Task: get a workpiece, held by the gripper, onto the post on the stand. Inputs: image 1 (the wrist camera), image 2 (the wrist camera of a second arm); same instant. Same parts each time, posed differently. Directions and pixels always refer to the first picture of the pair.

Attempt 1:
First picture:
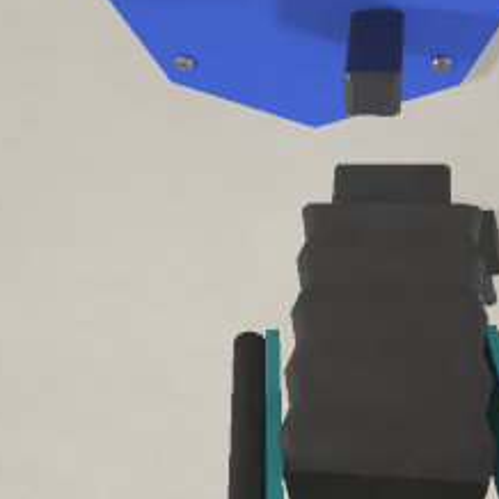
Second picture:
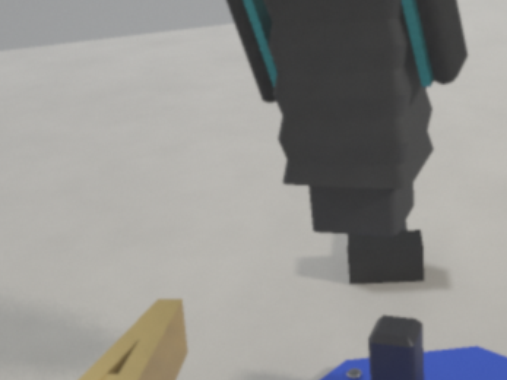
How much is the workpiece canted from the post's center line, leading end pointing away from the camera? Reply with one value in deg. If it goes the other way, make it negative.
-1
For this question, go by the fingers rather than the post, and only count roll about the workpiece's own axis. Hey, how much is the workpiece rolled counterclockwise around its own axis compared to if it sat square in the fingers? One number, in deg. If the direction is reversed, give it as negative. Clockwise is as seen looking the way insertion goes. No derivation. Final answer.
+6
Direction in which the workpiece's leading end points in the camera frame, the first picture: [0.10, -0.82, 0.56]
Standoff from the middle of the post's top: 28.8 mm

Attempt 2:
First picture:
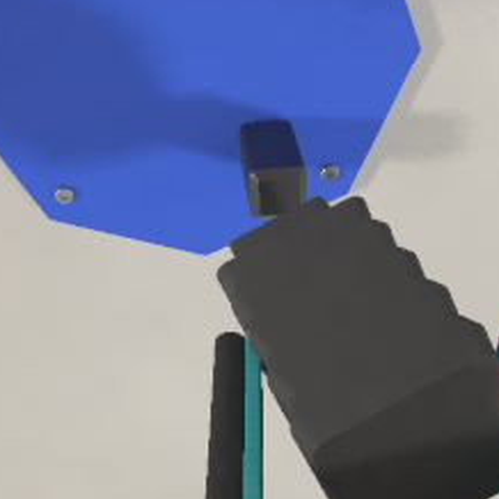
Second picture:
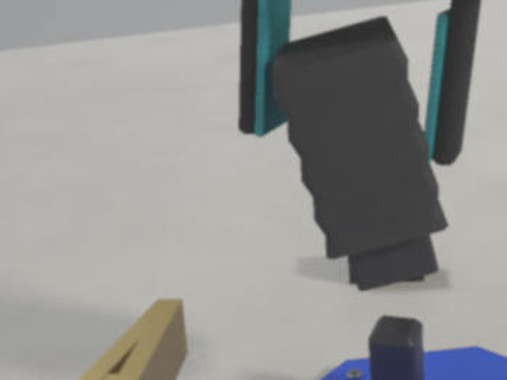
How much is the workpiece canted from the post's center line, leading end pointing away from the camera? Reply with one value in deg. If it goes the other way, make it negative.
+4
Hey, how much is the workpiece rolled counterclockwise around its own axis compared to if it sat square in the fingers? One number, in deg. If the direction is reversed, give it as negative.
+21
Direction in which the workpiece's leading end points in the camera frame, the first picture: [-0.30, -0.50, 0.81]
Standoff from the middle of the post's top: 15.0 mm

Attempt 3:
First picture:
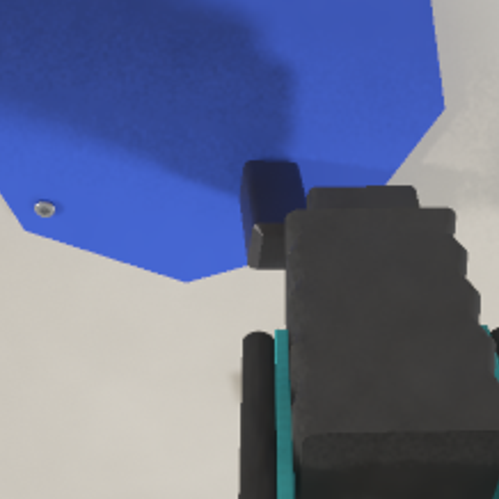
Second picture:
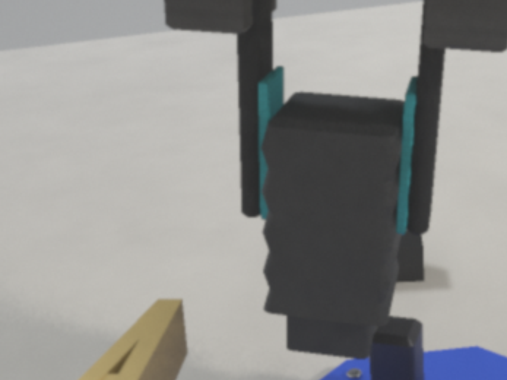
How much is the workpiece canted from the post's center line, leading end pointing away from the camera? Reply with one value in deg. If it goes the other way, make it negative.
+2
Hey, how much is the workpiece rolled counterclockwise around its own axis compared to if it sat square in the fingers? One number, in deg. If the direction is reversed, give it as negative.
0
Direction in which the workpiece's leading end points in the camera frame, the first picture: [-0.01, -0.67, 0.74]
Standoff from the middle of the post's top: 1.1 mm
